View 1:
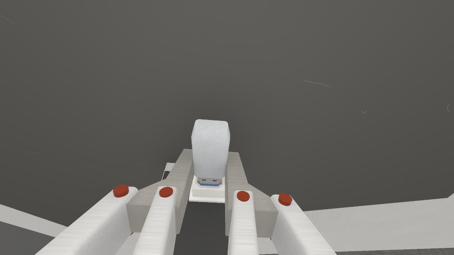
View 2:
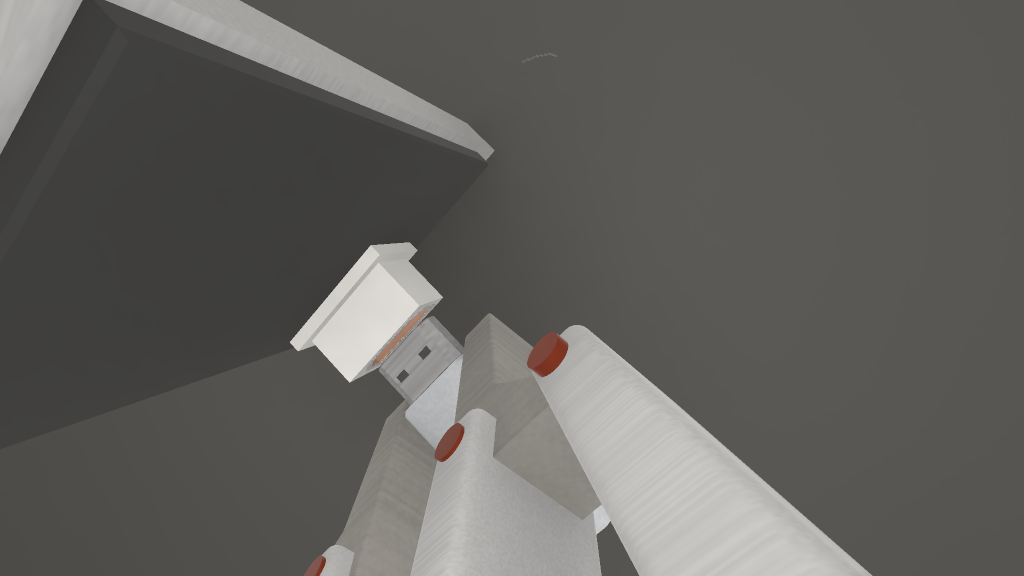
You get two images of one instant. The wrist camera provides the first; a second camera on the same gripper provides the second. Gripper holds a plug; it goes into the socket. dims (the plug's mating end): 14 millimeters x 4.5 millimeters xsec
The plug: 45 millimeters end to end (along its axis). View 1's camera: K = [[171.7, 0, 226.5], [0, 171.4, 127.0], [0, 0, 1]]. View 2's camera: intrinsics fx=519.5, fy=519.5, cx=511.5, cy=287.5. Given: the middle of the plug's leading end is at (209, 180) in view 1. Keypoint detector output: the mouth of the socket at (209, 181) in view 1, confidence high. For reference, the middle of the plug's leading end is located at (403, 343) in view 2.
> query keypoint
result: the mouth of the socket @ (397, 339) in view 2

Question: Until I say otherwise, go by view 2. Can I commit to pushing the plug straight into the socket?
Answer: Yes. It's lined up and straight, so guide it straight in.
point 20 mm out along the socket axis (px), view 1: (210, 162)
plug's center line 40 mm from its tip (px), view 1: (211, 133)
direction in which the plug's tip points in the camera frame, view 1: [-0.09, 0.72, 0.69]
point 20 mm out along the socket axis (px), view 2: (474, 421)
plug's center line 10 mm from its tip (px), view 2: (441, 384)
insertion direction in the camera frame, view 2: [-0.70, -0.71, 0.10]
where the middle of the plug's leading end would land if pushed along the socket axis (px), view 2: (398, 338)
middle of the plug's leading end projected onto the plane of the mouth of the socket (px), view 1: (209, 181)
